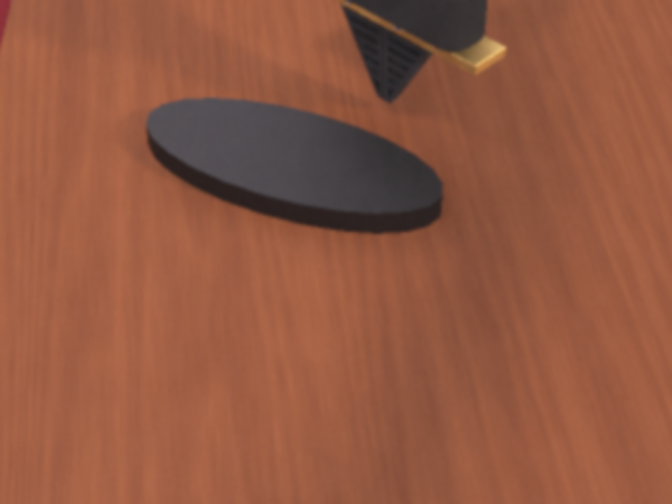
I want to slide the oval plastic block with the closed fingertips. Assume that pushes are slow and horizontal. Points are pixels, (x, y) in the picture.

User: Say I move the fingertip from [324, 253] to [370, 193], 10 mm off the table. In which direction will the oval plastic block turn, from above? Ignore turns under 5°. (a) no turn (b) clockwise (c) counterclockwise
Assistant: c
